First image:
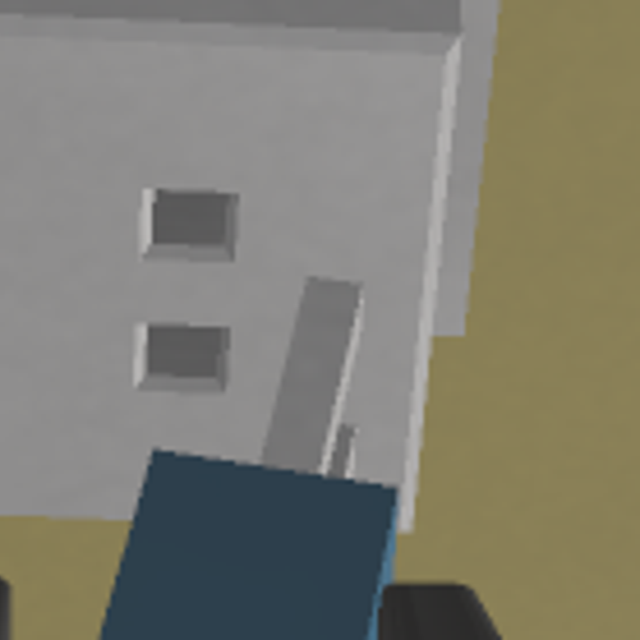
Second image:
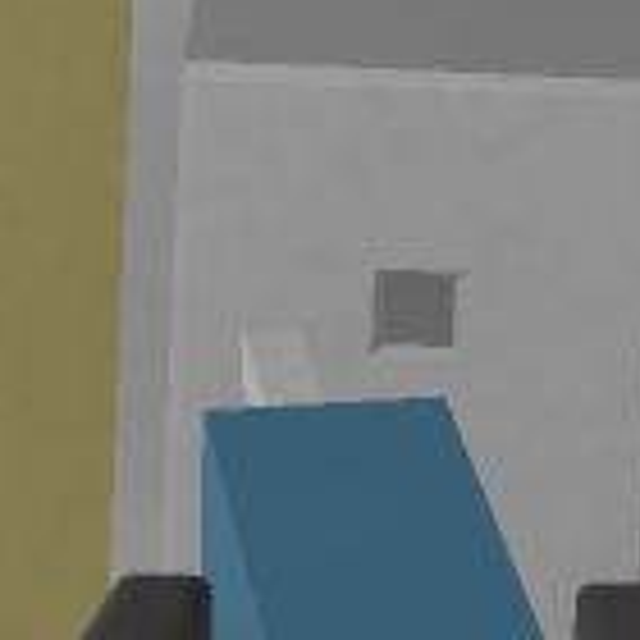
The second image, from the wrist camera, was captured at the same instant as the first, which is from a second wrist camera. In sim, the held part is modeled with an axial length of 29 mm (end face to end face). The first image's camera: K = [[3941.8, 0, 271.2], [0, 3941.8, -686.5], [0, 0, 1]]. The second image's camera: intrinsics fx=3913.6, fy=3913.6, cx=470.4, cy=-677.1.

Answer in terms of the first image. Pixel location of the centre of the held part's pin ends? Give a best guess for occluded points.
(330, 373)
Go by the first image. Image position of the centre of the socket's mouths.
(185, 293)
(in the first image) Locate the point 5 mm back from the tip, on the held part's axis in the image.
(298, 507)
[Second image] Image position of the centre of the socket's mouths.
(415, 402)
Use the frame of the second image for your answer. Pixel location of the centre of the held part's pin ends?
(268, 442)
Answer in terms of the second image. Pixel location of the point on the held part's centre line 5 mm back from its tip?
(294, 529)
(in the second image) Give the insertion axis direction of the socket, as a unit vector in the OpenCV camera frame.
[-0.01, -0.12, 0.99]
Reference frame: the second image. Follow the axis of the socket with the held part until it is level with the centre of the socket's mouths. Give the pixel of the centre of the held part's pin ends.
(272, 401)
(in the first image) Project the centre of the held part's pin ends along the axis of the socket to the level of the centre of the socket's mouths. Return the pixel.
(330, 295)
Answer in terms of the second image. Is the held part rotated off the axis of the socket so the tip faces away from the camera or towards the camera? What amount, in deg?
towards, 3°
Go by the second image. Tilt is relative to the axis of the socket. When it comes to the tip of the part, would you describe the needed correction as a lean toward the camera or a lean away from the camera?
Away
